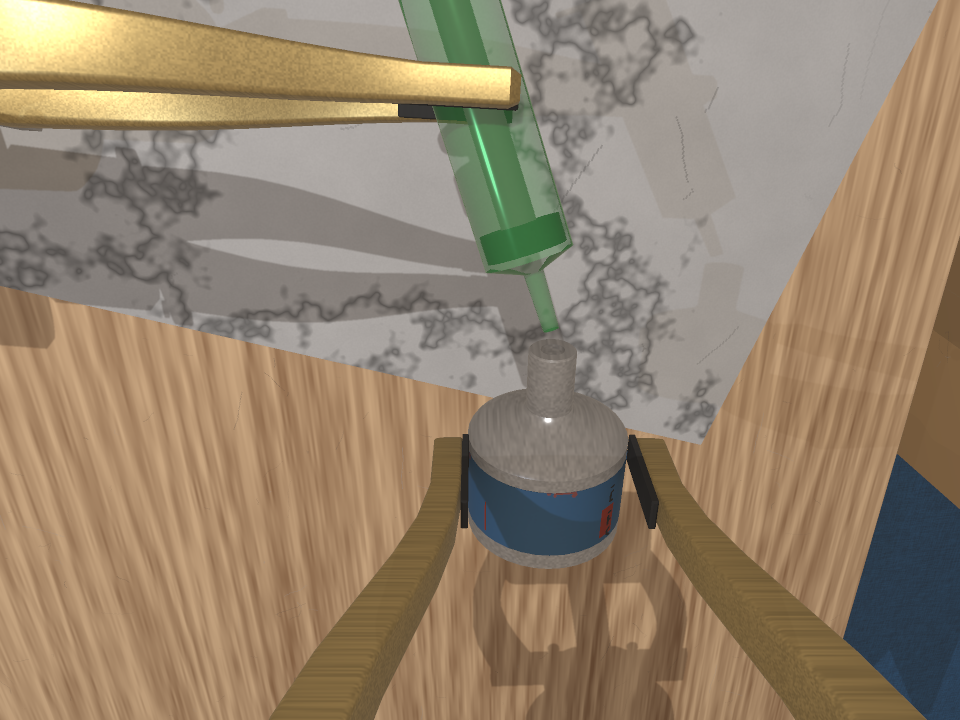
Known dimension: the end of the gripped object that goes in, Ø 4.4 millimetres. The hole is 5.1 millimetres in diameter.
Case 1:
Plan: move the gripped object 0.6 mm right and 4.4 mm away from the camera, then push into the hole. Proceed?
No. That move goes the wrong way. Tilt the gripped object's rear end 20 degrees right and 16 degrees towards the camera, pivoting on its leading end. Shift the gripped object 0.6 mm right and 4.4 mm towards the camera. Then slide it straight in.

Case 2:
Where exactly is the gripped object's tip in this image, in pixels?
(551, 329)

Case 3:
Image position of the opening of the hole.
(552, 349)

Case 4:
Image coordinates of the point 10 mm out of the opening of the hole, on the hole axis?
(555, 306)

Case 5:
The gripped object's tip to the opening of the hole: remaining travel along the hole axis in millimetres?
2.4 mm

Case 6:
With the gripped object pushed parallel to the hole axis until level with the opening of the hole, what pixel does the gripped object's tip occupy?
(550, 339)
